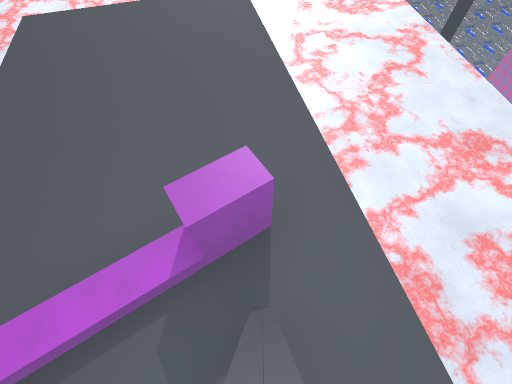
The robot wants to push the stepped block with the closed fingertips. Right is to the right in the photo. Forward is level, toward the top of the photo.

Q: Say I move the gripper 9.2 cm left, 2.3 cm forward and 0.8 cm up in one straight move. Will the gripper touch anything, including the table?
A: Yes

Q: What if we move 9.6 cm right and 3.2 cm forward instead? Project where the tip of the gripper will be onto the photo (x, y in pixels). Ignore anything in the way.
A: (428, 253)

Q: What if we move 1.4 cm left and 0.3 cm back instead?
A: (234, 321)
